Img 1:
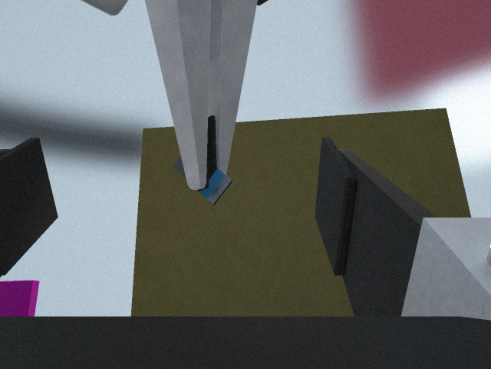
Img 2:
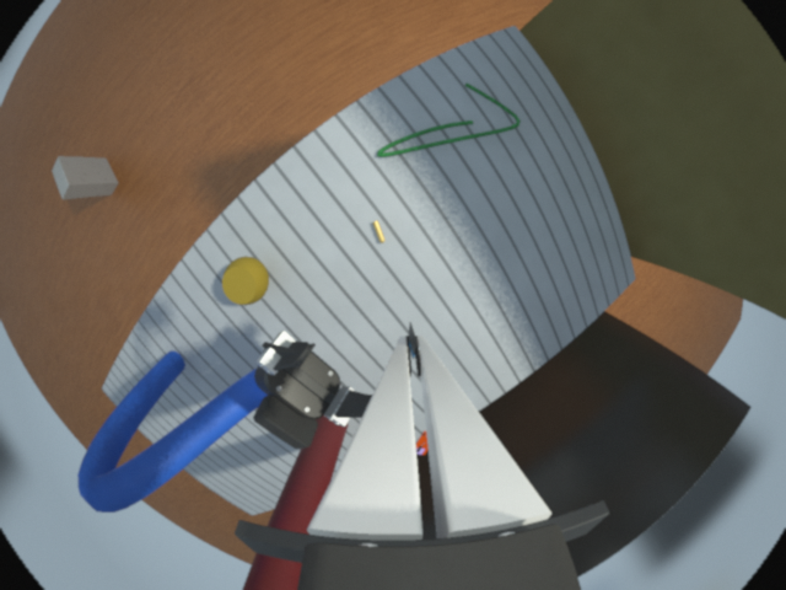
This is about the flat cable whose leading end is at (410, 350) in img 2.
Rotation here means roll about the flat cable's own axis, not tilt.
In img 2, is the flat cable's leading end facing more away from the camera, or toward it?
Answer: away
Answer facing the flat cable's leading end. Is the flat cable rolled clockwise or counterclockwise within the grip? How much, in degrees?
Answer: clockwise, 16 deg
